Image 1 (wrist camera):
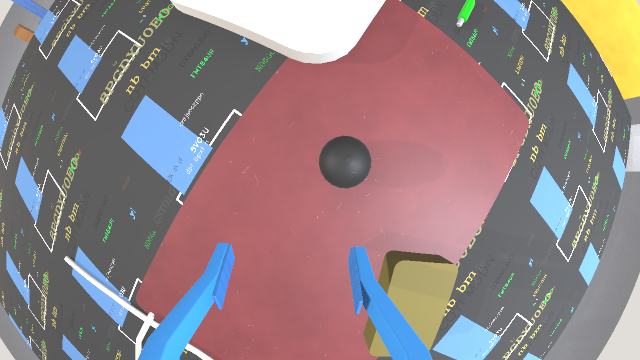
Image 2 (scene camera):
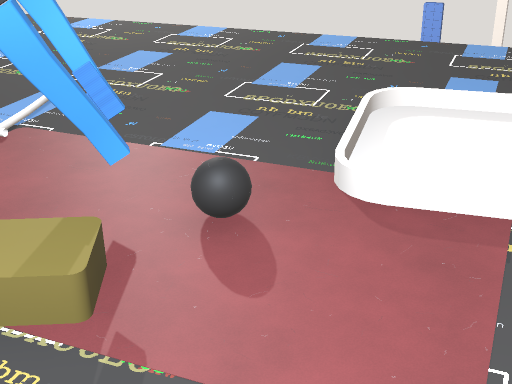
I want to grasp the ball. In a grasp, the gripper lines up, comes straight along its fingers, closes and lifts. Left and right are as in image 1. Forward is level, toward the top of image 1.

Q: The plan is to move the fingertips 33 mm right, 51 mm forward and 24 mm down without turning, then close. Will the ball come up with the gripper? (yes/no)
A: yes
